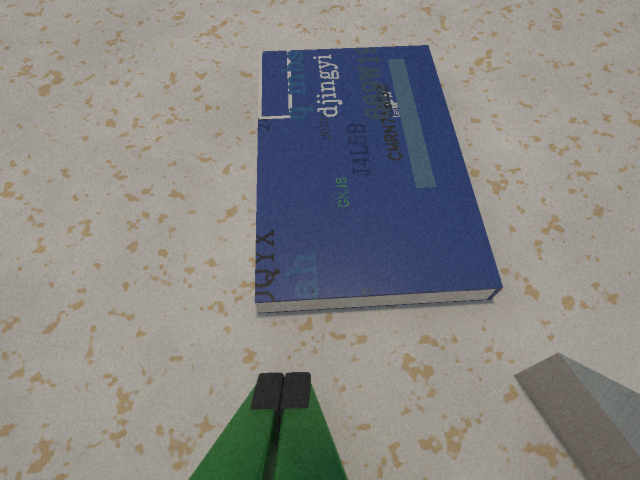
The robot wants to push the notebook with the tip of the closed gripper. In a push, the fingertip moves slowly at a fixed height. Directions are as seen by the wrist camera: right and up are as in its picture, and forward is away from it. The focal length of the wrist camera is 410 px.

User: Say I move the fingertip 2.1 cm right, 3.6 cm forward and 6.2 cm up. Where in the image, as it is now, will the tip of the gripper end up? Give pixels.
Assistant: (347, 199)

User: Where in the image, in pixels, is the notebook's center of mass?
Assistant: (357, 156)

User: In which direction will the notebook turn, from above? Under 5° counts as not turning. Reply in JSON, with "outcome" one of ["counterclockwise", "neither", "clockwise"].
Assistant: {"outcome": "neither"}
